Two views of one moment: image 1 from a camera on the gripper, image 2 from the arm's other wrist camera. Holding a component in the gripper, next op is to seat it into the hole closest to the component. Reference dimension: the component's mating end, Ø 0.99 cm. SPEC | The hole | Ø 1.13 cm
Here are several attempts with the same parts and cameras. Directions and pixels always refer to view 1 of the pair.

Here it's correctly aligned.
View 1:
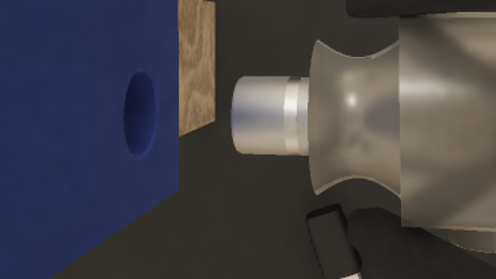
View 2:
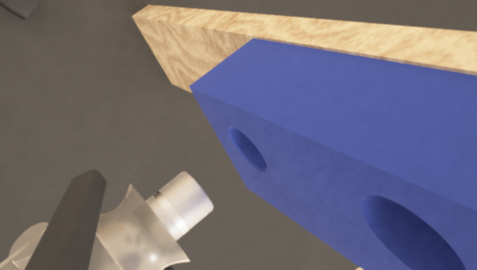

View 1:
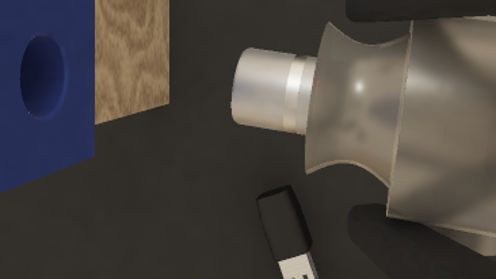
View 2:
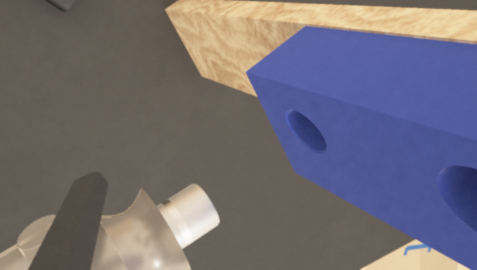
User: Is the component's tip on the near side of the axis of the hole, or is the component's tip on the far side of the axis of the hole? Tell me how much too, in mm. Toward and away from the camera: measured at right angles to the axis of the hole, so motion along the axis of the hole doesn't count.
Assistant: 1.7 mm to the far side
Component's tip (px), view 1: (241, 85)
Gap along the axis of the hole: 26.9 mm

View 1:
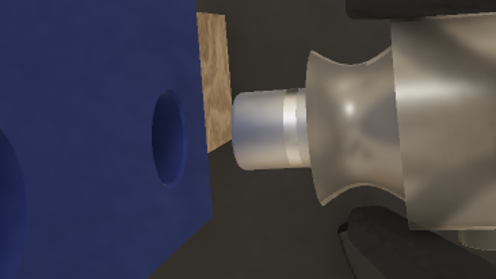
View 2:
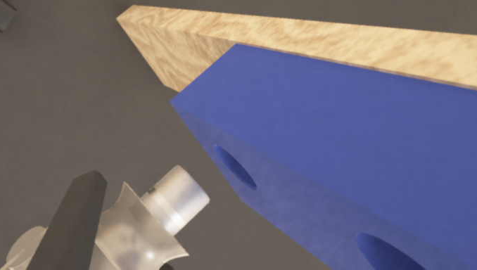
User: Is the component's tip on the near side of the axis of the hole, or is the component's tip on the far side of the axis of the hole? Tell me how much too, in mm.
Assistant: 5.3 mm to the far side
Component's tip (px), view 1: (241, 131)
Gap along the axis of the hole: 7.6 mm

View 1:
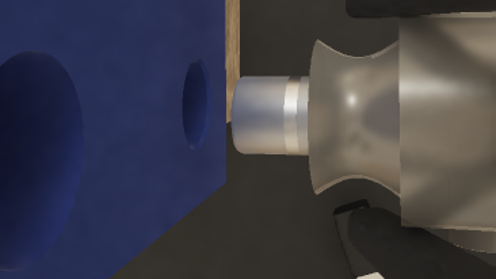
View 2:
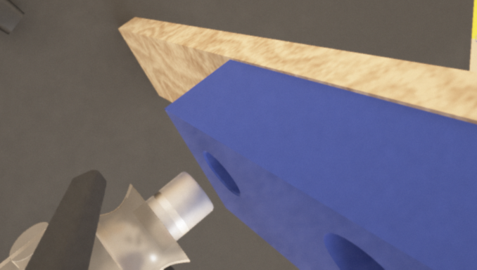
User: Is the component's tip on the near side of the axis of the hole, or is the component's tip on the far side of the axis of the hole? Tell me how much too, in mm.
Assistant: 0.8 mm to the near side
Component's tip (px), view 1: (240, 114)
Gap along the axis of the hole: 6.1 mm

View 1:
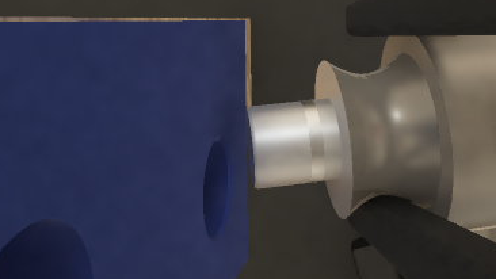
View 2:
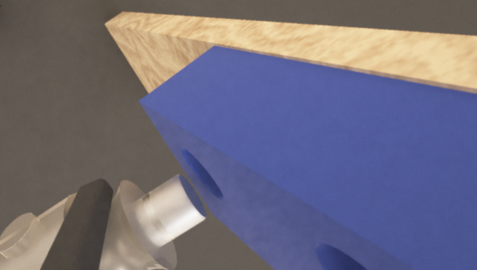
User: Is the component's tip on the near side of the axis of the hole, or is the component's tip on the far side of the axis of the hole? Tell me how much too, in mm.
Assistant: 1.8 mm to the far side
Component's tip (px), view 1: (249, 147)
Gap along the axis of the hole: 3.2 mm
